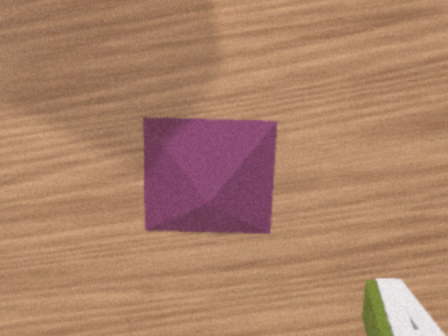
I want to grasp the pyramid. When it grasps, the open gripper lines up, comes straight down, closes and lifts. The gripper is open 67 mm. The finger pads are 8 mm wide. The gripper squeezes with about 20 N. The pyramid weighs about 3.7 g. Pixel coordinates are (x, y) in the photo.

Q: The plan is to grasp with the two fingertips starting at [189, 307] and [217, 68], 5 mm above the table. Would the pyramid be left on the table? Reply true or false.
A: true
